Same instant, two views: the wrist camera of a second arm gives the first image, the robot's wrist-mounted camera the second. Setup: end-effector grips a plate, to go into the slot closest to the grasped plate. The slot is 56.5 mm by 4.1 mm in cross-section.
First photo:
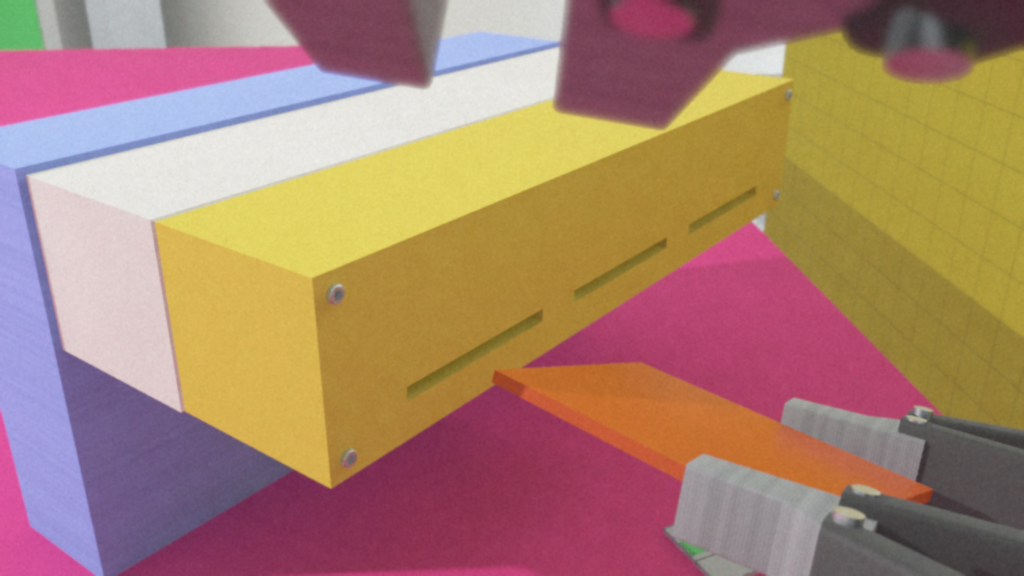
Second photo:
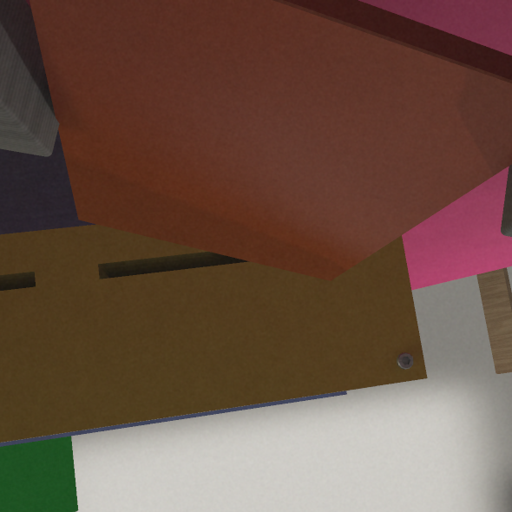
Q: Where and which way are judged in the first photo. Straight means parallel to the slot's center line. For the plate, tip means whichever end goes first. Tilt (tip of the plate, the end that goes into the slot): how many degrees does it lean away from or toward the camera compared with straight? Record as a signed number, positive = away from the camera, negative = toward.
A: 8°
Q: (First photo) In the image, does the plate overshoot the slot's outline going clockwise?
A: Yes.
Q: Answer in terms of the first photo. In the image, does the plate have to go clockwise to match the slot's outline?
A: No.
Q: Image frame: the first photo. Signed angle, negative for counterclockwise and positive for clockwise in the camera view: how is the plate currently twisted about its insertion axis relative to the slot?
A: 19°
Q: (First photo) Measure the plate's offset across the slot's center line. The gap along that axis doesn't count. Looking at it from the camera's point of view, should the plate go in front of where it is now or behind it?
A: behind
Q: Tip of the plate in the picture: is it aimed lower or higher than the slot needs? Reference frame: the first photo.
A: higher
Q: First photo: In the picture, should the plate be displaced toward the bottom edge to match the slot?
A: Yes
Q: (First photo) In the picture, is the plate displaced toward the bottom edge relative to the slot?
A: No
